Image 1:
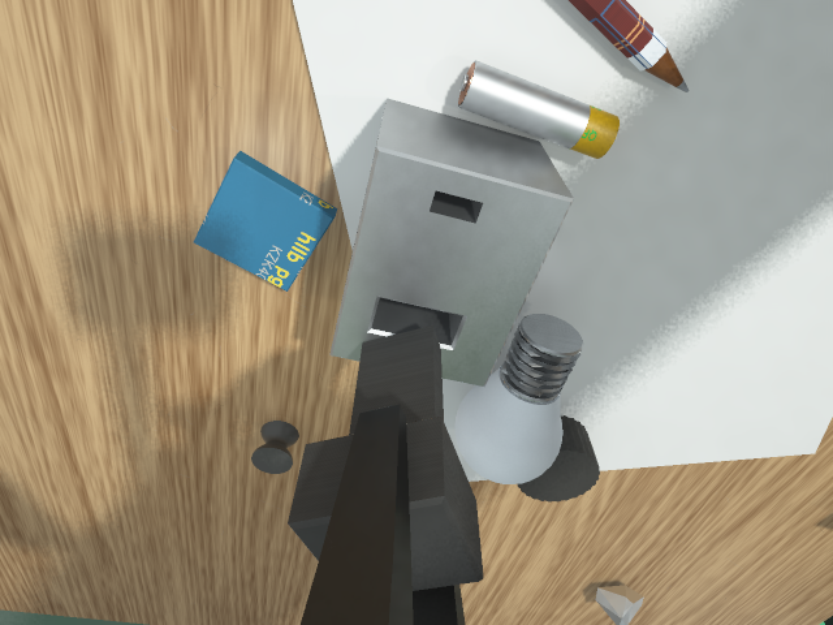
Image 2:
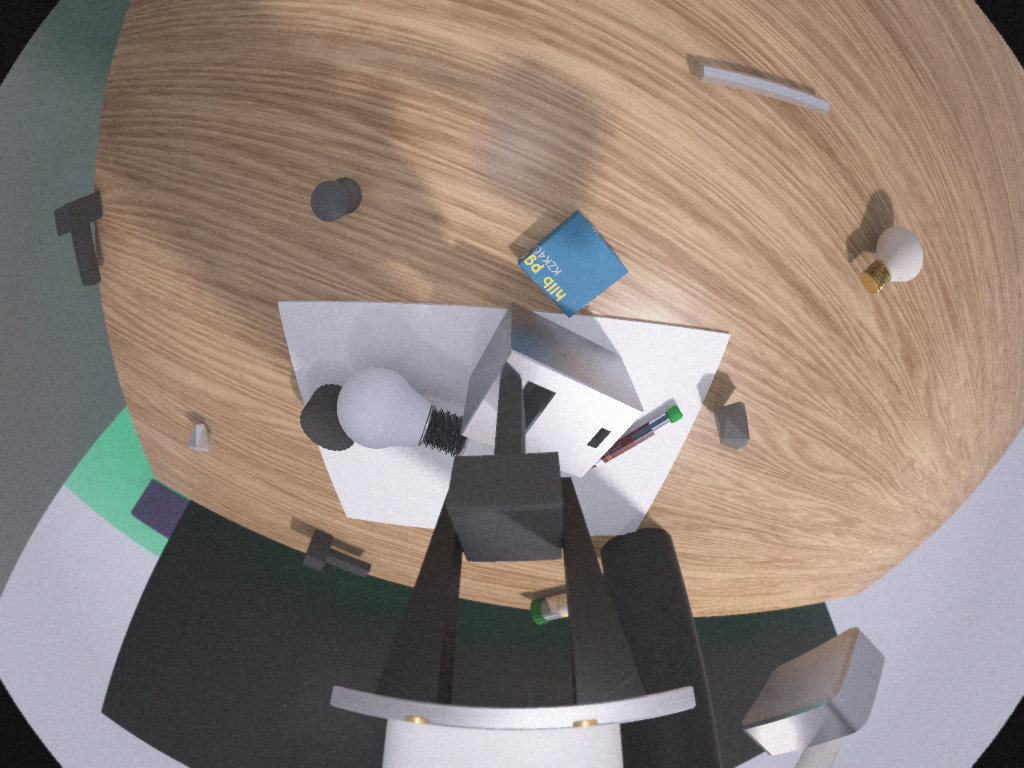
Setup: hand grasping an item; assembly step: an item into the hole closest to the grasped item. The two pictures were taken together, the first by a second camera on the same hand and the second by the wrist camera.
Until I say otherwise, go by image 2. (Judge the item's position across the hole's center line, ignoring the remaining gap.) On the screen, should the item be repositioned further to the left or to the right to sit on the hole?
It should be repositioned further to the right.

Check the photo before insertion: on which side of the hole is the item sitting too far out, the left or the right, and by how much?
The left, 6.0 mm

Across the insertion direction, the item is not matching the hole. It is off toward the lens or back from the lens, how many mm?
Toward the lens, 6.4 mm.

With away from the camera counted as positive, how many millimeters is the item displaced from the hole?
-6.4 mm

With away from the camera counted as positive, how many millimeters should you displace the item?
6.4 mm

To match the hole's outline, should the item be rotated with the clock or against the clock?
with
